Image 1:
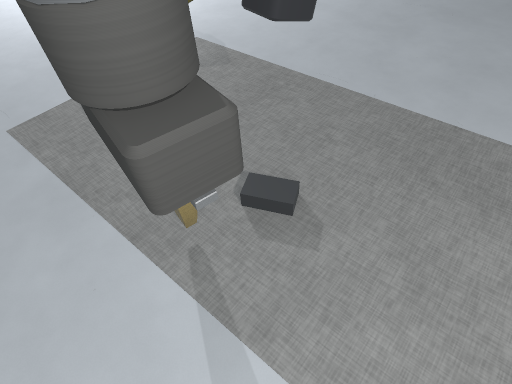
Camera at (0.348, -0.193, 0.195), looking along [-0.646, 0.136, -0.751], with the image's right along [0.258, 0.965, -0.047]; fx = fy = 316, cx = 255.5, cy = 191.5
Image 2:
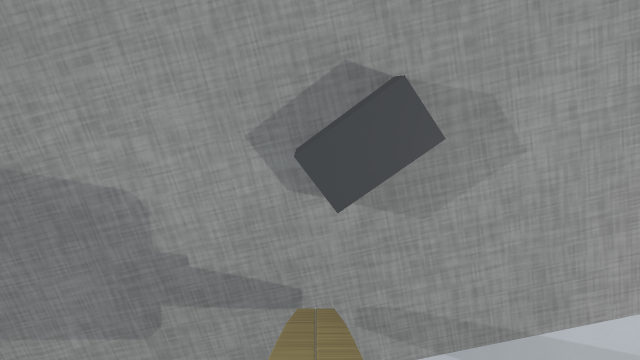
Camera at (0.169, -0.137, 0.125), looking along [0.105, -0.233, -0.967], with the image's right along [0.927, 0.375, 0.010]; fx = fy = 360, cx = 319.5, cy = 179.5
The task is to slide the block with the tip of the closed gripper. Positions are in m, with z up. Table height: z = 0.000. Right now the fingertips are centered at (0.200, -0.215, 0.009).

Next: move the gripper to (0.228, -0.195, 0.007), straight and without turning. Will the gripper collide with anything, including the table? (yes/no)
no

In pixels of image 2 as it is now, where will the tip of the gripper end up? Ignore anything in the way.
(404, 295)

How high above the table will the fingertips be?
0.007 m

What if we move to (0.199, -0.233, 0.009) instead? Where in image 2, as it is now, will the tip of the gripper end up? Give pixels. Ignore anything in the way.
(296, 355)

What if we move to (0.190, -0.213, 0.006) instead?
(291, 298)

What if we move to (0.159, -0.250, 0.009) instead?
(180, 357)
